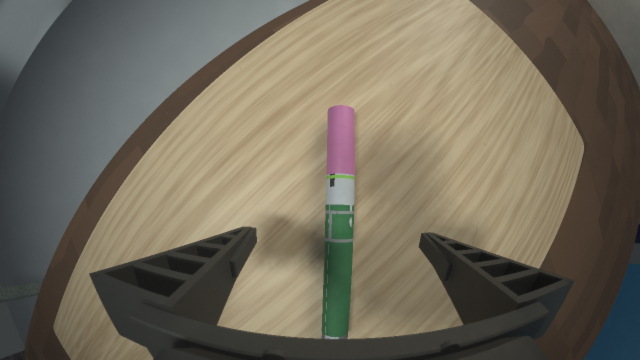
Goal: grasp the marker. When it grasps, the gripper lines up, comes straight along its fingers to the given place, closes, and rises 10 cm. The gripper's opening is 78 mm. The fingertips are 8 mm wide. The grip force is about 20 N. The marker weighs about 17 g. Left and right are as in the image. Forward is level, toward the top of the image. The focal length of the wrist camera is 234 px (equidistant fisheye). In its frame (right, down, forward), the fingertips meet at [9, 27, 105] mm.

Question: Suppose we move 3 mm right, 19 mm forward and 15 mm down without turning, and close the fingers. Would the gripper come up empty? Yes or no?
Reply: Yes
